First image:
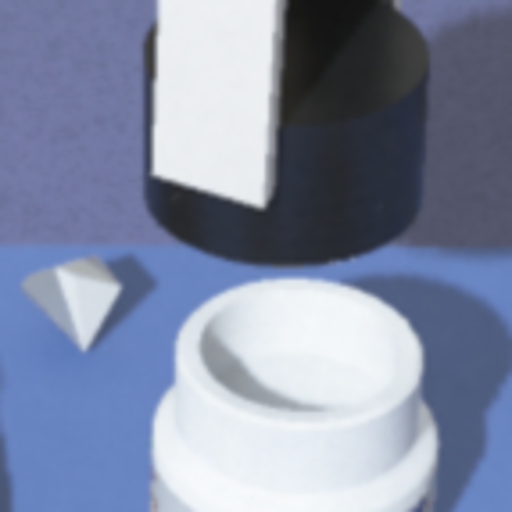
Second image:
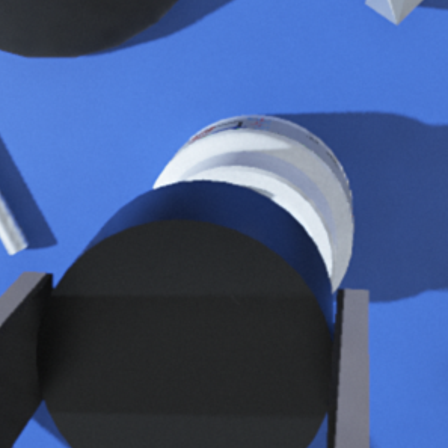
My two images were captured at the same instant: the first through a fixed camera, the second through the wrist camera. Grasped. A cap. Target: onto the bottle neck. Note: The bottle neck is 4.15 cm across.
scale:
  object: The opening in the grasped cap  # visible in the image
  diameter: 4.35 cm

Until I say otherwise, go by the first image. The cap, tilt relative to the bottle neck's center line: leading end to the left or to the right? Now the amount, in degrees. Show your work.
Leading end at (282, 191)
20 mm back along its center line: (284, 86)
If it were straight, that would be at (287, 89)
The difference has a component of 2.9 px to the left
At about 6.22 px/mm, that's 2.9 / 6.22 = 0.5 mm
Its rear end leans asin(0.5 / 20) = 1° that way, so its leading end points to the right
Answer: Right, 1 deg

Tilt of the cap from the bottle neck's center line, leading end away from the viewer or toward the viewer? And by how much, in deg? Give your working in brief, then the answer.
If it were straight, the cap would be seen about 55° from end-on
It's seen about 57° from end-on
Its rear end leans 57 - 55 = 2° away from the viewer, so its leading end points toward the viewer
Answer: Toward, 2 deg

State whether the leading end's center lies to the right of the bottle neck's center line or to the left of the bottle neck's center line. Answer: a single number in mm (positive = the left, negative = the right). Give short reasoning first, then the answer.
Leading end at (282, 191), bottle neck at (299, 349)
Gap along the axis ≈ 32.6 mm
Pushed straight on, it lands at (274, 349)
Its miss has a component of 25.0 px to the left
Scale that way ≈ 5.95 px/mm
Offset = 25.0 / 5.95 = 4.2 mm
Answer: 4.2
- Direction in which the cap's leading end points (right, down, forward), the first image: [0.02, 0.86, 0.51]
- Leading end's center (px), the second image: (205, 303)
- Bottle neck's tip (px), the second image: (238, 261)
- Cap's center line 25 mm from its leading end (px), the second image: (185, 360)
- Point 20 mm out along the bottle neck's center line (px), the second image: (225, 296)
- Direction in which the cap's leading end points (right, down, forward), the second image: [0.08, -0.18, 0.98]
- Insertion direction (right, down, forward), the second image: [0.10, -0.21, 0.97]
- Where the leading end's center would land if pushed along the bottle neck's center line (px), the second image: (228, 244)
